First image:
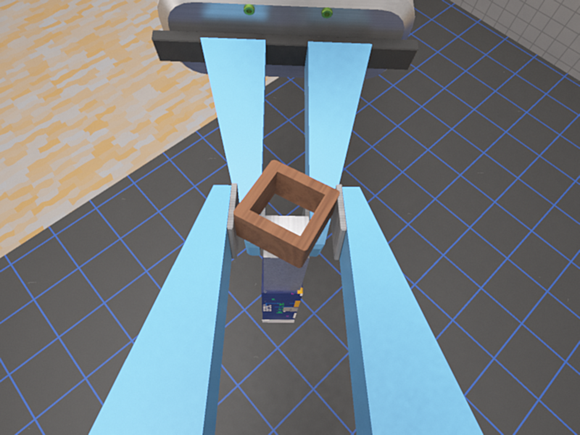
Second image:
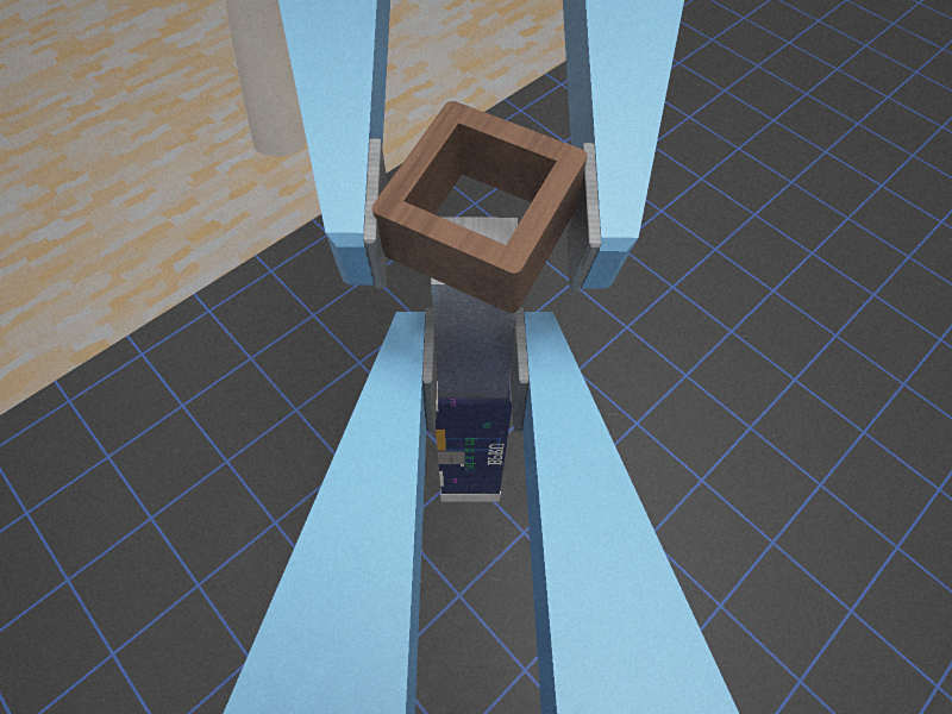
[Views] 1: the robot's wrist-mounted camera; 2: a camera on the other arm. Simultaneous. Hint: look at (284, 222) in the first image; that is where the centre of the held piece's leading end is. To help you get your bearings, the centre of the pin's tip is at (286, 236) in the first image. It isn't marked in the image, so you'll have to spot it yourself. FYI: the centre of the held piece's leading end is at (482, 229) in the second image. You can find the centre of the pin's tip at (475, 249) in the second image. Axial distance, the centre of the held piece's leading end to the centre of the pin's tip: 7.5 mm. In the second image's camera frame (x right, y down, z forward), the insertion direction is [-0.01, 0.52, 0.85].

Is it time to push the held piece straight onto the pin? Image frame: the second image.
Not yet. Tilt the held piece's tail end 2° right and 7° away from the camera, pivoting on its leading end. Roll it 29° counterclockwise, as seen from its tail end. Move the held piece 1.0 mm left and 1.8 mm away from the camera. Then guide it straight on.
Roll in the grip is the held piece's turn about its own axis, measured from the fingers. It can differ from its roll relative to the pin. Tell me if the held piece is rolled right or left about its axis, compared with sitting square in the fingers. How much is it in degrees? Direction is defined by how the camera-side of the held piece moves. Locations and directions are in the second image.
left, 28°
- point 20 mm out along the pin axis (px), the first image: (289, 211)
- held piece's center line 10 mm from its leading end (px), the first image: (287, 206)
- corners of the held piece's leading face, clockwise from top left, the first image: (270, 181), (333, 212), (300, 269), (232, 233)
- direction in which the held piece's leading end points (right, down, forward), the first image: [-0.09, 0.53, 0.84]
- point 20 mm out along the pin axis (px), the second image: (477, 165)
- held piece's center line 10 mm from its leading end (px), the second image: (481, 191)
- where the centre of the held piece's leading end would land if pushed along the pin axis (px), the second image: (481, 257)
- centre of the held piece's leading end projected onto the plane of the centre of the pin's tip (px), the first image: (283, 231)
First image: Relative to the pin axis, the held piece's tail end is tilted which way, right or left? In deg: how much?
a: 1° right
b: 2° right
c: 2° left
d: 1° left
b
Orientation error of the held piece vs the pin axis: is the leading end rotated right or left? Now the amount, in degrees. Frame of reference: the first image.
left, 2°
